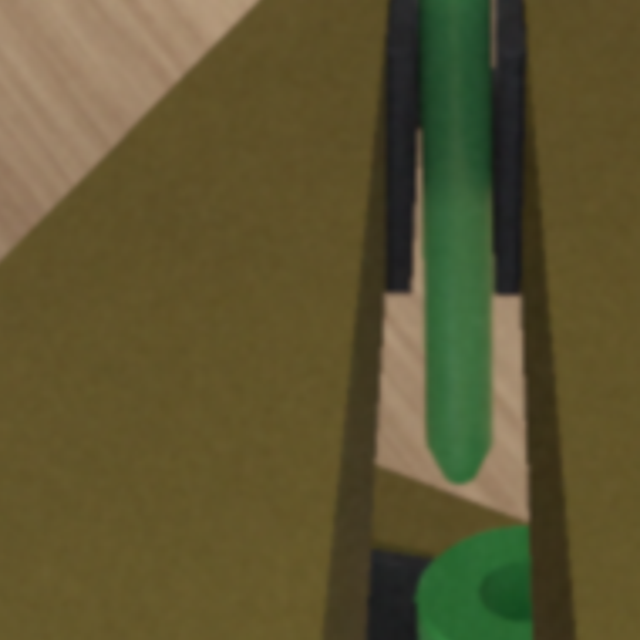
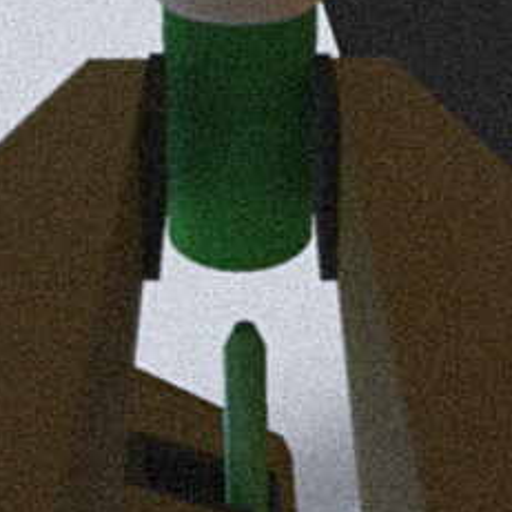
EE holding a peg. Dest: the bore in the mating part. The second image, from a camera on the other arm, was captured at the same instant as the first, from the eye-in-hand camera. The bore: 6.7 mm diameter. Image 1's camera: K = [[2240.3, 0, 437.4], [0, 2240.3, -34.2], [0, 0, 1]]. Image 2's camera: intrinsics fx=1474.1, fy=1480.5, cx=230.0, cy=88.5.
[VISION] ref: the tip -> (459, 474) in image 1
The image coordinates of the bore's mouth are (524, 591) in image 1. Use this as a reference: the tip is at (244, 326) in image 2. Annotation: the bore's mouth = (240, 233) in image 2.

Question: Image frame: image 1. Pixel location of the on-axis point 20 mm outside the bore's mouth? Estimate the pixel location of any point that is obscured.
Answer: (516, 361)
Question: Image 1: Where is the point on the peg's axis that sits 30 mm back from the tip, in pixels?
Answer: (455, 107)
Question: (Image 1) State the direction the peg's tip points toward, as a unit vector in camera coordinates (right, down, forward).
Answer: [0.01, 0.91, 0.41]
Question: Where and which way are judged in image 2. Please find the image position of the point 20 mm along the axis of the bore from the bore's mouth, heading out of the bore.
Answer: (240, 380)
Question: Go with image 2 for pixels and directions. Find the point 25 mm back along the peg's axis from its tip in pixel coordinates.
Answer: (247, 497)
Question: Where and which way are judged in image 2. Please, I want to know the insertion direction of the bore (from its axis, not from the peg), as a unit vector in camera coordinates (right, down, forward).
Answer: [0.00, -0.89, -0.46]
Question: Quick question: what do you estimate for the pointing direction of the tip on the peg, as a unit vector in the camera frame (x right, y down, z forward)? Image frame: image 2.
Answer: [-0.02, -0.88, -0.48]
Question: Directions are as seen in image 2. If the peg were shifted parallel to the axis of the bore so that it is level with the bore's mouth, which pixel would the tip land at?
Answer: (244, 259)
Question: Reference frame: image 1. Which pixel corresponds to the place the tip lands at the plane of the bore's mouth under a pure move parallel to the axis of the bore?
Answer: (464, 571)
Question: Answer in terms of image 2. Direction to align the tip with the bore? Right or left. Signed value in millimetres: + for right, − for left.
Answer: -0.5
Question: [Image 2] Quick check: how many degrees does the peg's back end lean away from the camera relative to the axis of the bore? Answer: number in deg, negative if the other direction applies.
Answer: 2
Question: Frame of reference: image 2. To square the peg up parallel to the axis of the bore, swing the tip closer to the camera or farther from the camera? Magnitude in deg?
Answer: Farther, 2 degrees
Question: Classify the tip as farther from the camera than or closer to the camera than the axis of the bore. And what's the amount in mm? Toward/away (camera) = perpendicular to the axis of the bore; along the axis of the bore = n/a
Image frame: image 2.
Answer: Closer, 5.0 mm
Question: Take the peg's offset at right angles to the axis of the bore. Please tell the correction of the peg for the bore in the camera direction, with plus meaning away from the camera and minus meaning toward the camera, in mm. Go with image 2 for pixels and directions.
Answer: +5.0 mm
